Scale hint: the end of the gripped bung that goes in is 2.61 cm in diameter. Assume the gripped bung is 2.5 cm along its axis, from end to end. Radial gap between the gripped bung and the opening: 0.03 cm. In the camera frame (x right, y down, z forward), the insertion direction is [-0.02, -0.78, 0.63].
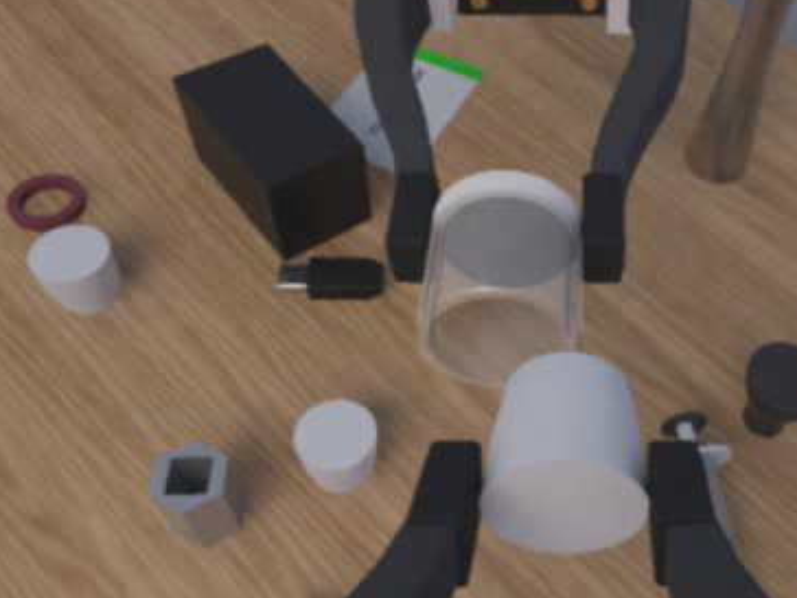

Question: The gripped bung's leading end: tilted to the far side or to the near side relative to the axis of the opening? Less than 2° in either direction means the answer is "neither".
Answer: far side
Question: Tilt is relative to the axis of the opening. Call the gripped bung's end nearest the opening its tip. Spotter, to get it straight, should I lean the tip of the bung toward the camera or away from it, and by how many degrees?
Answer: Toward the camera, 6°
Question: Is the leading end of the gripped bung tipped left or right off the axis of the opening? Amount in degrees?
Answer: 1° right
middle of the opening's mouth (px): (499, 343)
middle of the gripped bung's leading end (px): (567, 393)
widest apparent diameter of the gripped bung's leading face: 121 px
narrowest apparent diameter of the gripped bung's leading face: 77 px
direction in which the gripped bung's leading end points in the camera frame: [-0.01, -0.71, 0.70]
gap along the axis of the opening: 11 mm
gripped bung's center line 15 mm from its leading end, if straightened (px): (566, 465)
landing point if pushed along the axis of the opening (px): (568, 344)
